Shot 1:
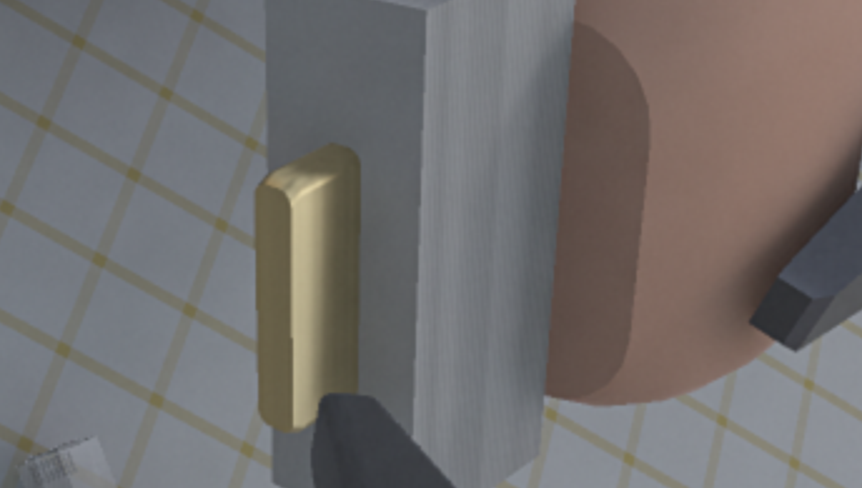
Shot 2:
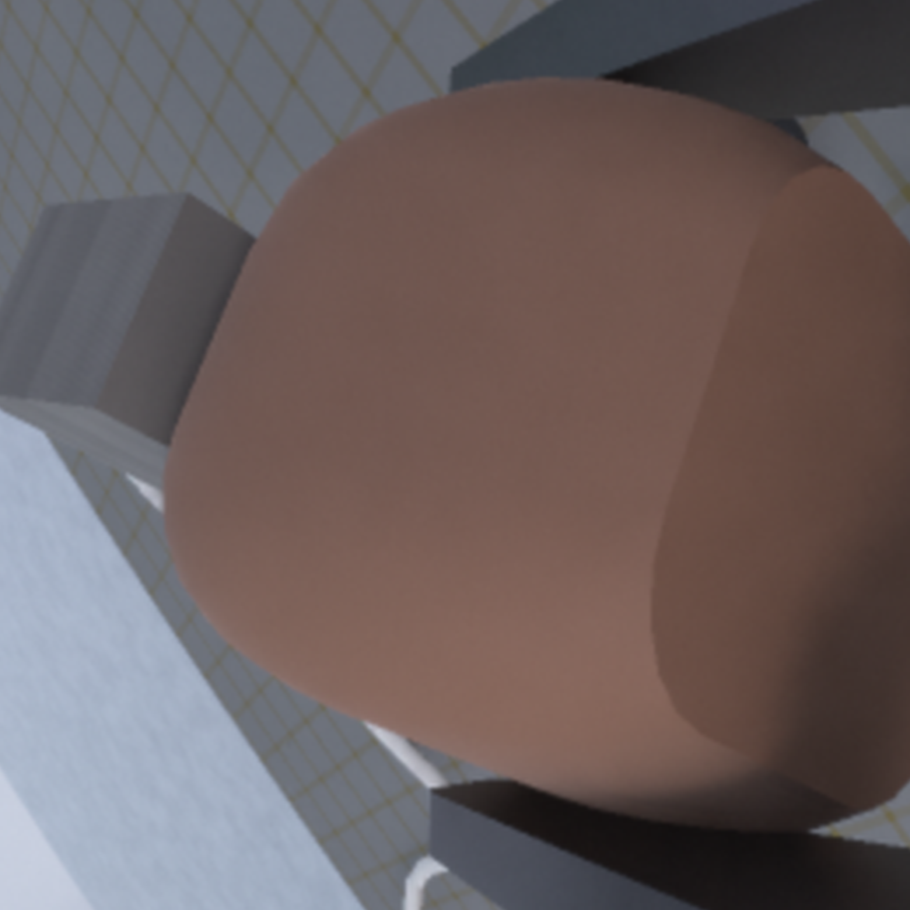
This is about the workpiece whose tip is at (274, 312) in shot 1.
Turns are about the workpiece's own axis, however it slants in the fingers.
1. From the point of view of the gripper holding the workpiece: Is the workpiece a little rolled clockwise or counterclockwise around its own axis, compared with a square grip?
Clockwise

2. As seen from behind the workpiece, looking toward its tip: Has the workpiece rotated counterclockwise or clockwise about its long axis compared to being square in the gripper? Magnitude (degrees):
Clockwise, 22°
